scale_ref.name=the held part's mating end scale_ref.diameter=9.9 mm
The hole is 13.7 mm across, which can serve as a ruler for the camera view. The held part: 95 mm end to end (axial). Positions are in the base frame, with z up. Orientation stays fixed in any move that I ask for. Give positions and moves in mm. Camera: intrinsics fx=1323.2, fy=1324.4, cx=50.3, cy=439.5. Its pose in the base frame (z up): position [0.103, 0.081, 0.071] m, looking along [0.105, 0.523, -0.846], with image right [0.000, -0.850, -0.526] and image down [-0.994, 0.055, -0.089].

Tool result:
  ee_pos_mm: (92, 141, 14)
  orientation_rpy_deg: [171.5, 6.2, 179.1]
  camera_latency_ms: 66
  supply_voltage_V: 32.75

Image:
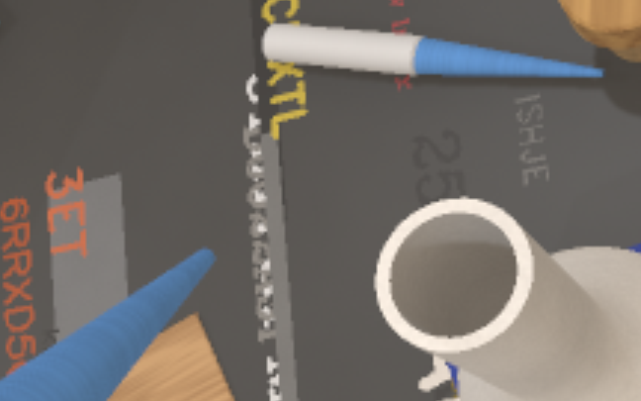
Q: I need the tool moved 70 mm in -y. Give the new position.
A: (92, 71, 14)
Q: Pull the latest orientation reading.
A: [171.5, 6.2, 179.1]
